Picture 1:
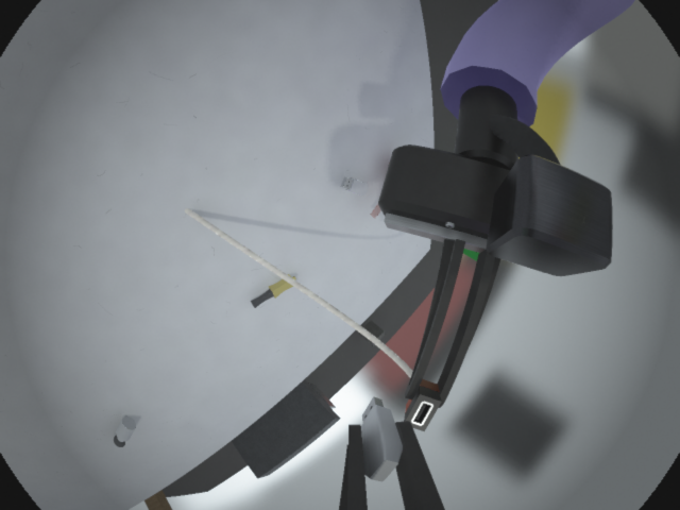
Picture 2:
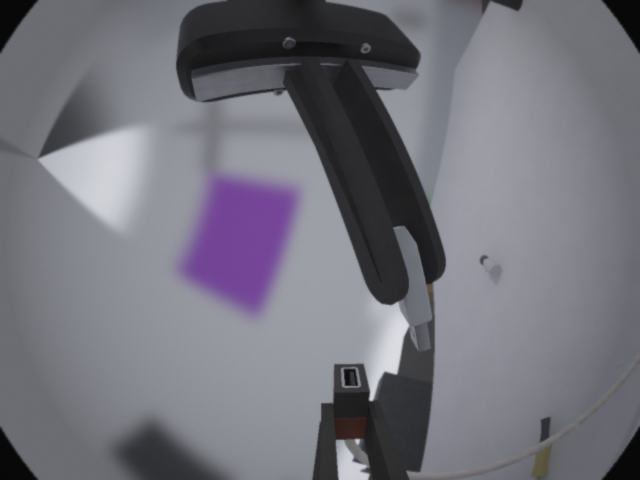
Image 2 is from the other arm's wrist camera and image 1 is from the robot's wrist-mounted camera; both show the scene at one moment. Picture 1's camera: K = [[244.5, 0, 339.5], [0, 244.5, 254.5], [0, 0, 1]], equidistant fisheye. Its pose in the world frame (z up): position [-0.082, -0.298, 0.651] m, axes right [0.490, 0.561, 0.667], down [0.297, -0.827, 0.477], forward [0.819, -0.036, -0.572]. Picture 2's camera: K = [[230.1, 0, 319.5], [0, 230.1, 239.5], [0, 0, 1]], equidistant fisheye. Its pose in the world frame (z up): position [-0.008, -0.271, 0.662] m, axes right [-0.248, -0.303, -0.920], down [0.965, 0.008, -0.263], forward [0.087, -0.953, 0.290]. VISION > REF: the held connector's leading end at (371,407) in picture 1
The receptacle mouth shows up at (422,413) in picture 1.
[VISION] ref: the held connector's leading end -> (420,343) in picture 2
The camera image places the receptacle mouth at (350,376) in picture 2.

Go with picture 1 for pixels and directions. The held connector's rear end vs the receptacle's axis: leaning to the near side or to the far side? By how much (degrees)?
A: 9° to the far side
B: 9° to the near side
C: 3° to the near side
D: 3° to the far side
D
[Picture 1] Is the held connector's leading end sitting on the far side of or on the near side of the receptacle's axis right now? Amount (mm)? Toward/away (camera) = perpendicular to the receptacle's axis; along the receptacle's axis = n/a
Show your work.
Picture 1: tip at (371,407), receptacle at (422,413)
Picture 2: tip at (420,343), receptacle at (350,376)
Let g be the gap along the axis, d the offset away from picture 1's camera, and s the offset to the right in picture 1
s ≈ -25.2 mm
In picture 1 it looks -4.1 mm out along the axis: 0.46 g + 0.87 d + 0.18 s = -4.1
In picture 2 it looks 12.4 mm out along the axis: 0.82 g + 0.53 d - 0.2 s = 12.4
Solving: g = 13.1 mm, d = -6.4 mm
Final answer: 6.4 mm to the near side
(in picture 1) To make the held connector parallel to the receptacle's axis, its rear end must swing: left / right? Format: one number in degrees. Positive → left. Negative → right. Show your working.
Tip at (371,407)
30 mm back along its center line: (379,446)
If it were straight, that would be at (356,440)
The difference has a component of 23.2 px right
At about 2.75 px/mm, that's 23.2 / 2.75 = 8.4 mm
Its rear end leans asin(8.4 / 30) = 16° that way, so its tip points left
Final answer: 16
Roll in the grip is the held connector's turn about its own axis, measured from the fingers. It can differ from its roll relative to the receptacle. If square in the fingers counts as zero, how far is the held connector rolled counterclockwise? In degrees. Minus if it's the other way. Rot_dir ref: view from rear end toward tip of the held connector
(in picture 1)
-26
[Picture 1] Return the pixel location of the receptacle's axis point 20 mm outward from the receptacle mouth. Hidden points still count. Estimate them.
(422,432)
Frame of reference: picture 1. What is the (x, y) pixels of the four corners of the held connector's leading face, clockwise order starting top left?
(373,396), (381,399), (370,418), (361,415)
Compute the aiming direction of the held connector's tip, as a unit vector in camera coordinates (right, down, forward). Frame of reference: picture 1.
[0.03, 0.08, 1.00]
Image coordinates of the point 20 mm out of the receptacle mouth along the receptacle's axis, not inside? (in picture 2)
(352,330)
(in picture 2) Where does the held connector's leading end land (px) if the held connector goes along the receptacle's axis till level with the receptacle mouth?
(415,371)
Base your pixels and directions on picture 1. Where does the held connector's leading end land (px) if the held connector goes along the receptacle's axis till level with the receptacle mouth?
(376,397)
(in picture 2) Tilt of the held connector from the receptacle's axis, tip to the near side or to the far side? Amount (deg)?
6° to the far side
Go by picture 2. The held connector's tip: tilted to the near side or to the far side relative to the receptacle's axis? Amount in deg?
6° to the far side
